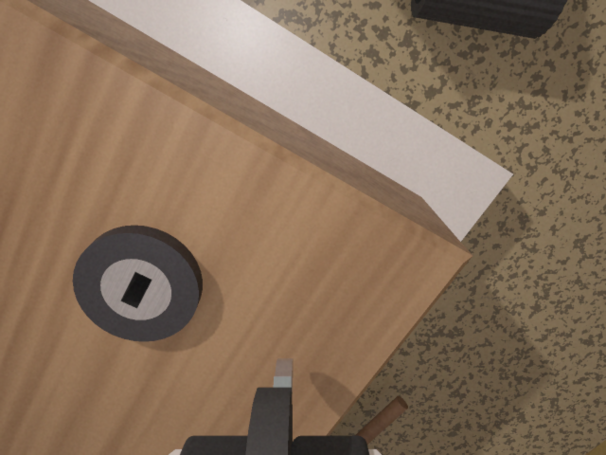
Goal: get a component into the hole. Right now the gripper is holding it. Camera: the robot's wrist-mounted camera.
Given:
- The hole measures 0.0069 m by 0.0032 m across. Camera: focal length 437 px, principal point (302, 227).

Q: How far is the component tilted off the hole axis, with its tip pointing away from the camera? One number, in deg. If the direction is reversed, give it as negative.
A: 14
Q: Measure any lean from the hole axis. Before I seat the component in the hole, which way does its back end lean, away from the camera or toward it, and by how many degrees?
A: Toward the camera, by 14 degrees.
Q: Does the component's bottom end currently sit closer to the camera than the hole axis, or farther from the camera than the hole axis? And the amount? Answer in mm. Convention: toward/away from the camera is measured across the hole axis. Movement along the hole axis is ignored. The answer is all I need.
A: 5.6 mm farther
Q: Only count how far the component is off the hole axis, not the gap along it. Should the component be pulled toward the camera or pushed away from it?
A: pulled
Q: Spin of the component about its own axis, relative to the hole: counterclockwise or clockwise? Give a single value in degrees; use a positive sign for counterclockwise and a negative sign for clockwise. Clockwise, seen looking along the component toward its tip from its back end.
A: 30
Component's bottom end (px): (285, 363)
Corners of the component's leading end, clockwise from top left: (278, 358), (292, 358), (292, 368), (278, 368)
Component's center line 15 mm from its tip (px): (281, 405)
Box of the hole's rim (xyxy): [120, 271, 152, 308]
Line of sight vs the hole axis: 35°
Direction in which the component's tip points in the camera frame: [0.00, -0.13, 0.99]
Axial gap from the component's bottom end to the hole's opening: 2.3 mm
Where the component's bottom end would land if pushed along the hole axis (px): (285, 355)
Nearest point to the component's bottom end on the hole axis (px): (131, 297)
